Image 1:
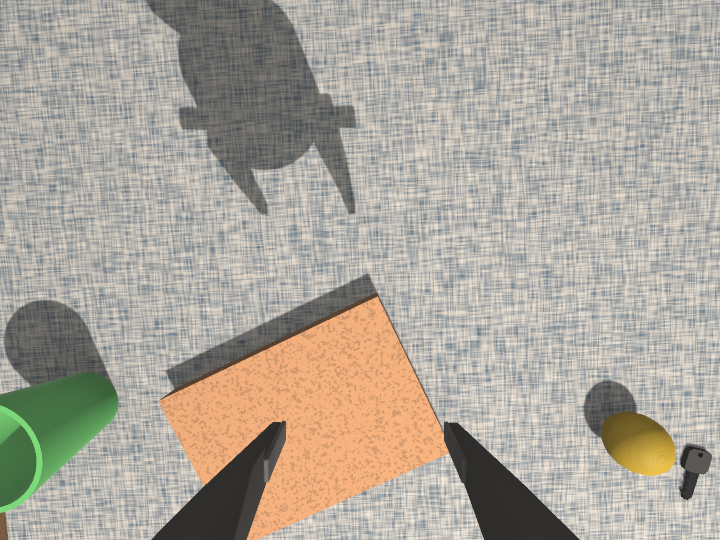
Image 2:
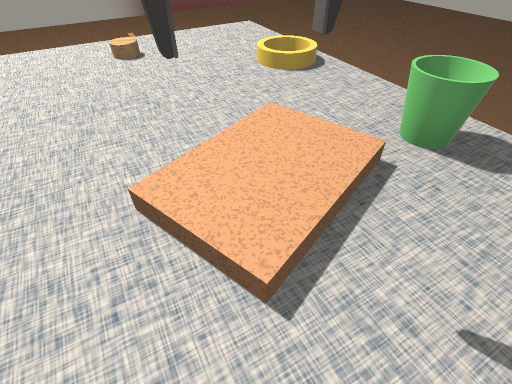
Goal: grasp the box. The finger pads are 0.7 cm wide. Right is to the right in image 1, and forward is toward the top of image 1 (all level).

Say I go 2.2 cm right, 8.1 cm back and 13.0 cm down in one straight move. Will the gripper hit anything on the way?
Yes.
